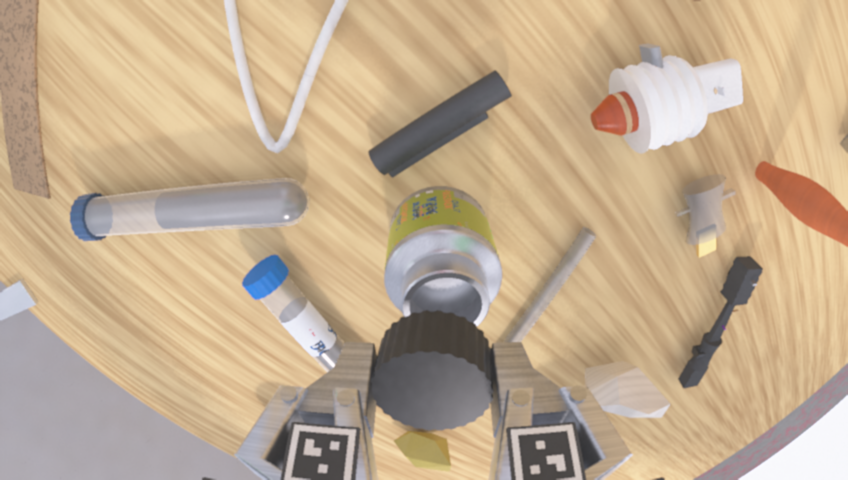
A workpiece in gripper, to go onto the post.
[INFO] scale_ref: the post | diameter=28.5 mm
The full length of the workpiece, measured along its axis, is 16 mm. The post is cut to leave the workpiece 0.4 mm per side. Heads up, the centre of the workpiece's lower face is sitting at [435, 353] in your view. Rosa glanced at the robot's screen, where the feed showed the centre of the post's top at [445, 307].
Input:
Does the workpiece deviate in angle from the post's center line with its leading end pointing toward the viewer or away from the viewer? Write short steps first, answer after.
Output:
Leading end at [435, 353]
10 mm back along its center line: [432, 378]
If it were straight, that would be at [436, 379]
The difference has a component of 1.5 px toward the viewer
At about 2.25 px/mm, that's 1.5 / 2.25 = 0.7 mm
Its rear end leans asin(0.7 / 10) = 4° that way, so its leading end points away from the viewer
Answer: away
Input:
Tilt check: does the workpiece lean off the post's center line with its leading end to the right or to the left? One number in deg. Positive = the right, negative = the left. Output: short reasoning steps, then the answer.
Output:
Leading end at [435, 353]
10 mm back along its center line: [432, 378]
If it were straight, that would be at [436, 379]
The difference has a component of 3.6 px to the left
At about 3.62 px/mm, that's 3.6 / 3.62 = 1.0 mm
Its rear end leans asin(1.0 / 10) = 6° that way, so its leading end points to the right
Answer: 6
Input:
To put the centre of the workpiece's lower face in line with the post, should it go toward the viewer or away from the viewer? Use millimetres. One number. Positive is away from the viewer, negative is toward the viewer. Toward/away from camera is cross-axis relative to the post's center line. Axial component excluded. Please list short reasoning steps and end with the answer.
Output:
Leading end at [435, 353], post at [445, 307]
Gap along the axis ≈ 15.9 mm
Pushed straight on, it lands at [433, 318]
Its miss has a component of 10.0 px away from the viewer
Scale that way ≈ 2.32 px/mm
Offset = 10.0 / 2.32 = 4.3 mm
Answer: -4.3
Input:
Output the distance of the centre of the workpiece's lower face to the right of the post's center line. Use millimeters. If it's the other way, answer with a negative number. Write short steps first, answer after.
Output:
Leading end at [435, 353], post at [445, 307]
Gap along the axis ≈ 15.9 mm
Pushed straight on, it lands at [433, 318]
Its miss has a component of 13.2 px to the left
Scale that way ≈ 3.11 px/mm
Offset = 13.2 / 3.11 = 4.2 mm
Answer: -4.2
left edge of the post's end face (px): [403, 310]
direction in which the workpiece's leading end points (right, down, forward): [0.07, -0.44, 0.89]
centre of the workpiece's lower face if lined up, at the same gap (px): [449, 342]
